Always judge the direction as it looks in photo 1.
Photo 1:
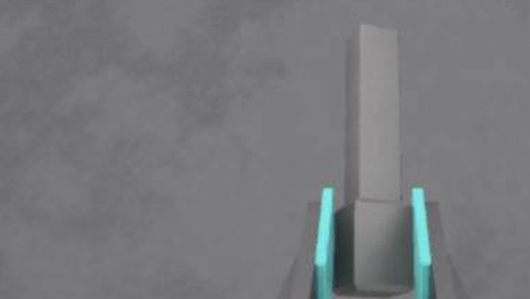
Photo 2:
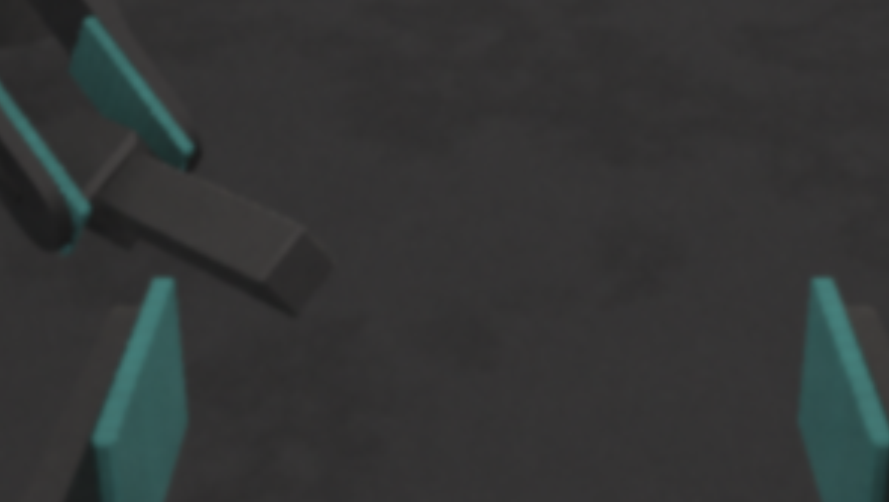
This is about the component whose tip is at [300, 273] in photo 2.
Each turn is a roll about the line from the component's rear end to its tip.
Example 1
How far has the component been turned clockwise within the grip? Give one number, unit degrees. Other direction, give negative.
23

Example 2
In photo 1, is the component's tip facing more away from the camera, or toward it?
Away
